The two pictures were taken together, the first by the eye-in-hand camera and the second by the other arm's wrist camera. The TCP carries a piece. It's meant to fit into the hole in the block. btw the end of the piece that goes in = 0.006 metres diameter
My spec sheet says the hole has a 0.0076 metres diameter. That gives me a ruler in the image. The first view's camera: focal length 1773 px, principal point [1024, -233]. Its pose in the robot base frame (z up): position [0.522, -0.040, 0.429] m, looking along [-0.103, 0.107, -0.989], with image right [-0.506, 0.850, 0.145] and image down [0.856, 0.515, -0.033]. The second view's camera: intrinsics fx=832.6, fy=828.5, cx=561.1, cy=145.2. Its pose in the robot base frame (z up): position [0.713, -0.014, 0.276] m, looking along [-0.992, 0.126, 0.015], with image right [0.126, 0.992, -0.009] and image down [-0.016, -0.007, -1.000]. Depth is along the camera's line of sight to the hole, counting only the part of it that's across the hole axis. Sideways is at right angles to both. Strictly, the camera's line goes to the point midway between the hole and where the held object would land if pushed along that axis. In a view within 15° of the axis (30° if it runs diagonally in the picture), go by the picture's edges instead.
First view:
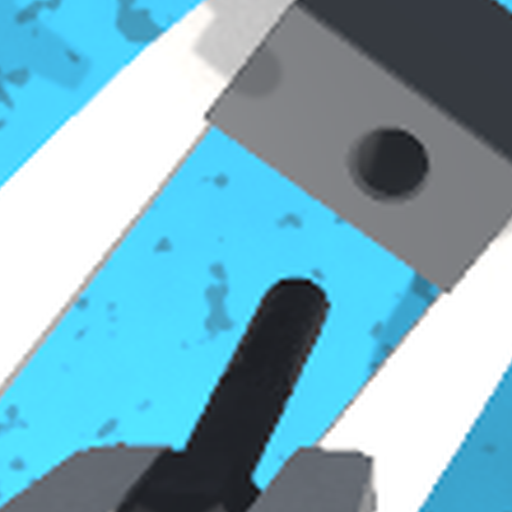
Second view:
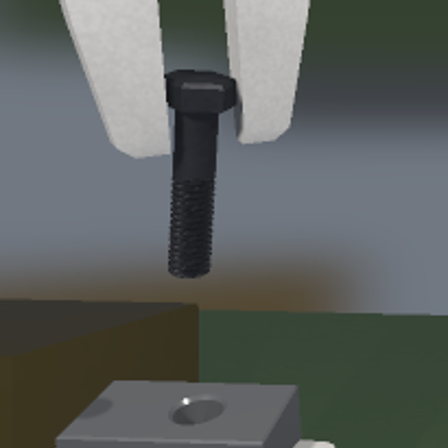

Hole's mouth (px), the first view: [389, 163]
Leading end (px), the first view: [297, 303]
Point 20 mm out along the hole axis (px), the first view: [314, 254]
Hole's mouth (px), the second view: [197, 409]
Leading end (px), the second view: [189, 270]
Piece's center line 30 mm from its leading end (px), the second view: [198, 78]
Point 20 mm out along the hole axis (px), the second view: [186, 295]
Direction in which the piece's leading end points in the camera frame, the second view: [-0.16, 0.95, 0.26]
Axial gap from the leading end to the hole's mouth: 24.9 mm
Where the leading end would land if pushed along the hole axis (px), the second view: [203, 415]
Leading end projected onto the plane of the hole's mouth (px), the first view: [392, 185]
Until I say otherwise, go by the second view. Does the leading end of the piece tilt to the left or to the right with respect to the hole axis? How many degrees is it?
Left, 7°
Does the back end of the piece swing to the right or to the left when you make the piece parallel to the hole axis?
Left
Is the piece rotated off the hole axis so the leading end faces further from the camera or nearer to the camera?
Further
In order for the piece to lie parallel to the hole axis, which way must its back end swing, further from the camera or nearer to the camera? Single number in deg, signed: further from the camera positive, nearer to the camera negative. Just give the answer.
4
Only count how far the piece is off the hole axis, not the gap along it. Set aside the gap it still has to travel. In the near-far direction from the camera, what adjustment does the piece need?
Move it farther from the camera.
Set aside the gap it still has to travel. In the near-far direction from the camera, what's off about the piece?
It's too near the camera.
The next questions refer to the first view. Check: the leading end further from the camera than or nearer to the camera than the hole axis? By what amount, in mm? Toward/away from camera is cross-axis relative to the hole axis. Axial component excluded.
Further, 1.7 mm
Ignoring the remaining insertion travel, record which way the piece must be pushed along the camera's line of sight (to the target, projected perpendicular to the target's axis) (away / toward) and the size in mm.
Toward, 1.7 mm
